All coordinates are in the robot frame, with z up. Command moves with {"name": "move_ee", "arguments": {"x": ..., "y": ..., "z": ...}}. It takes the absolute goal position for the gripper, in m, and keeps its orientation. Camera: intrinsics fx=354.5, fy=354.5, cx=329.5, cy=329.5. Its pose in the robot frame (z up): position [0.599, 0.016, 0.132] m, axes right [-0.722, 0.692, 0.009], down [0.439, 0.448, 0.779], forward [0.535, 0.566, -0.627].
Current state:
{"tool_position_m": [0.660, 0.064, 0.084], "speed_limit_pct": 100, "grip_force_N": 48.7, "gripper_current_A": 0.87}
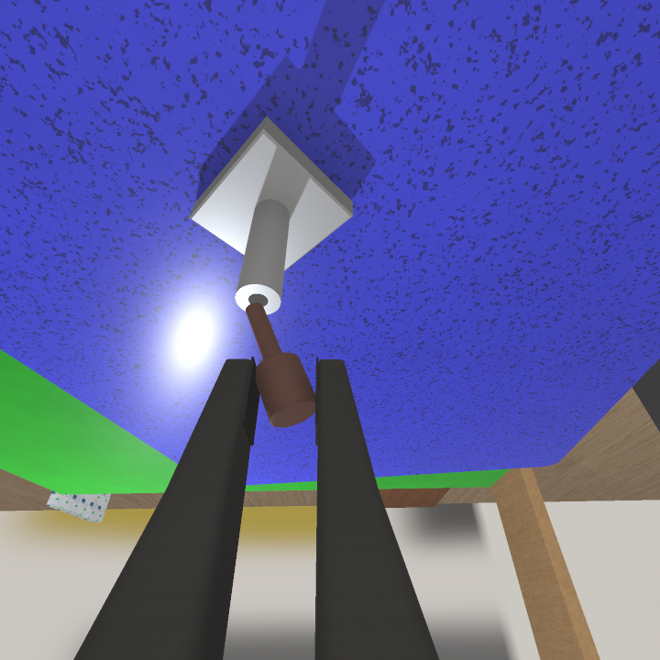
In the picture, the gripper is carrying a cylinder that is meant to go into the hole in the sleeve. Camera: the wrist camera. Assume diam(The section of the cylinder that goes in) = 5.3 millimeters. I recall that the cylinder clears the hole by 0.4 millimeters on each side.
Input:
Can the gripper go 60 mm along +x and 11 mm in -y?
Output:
{"name": "move_ee", "arguments": {"x": 0.720, "y": 0.053, "z": 0.084}}

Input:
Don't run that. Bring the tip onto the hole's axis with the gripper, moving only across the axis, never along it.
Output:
{"name": "move_ee", "arguments": {"x": 0.662, "y": 0.066, "z": 0.084}}
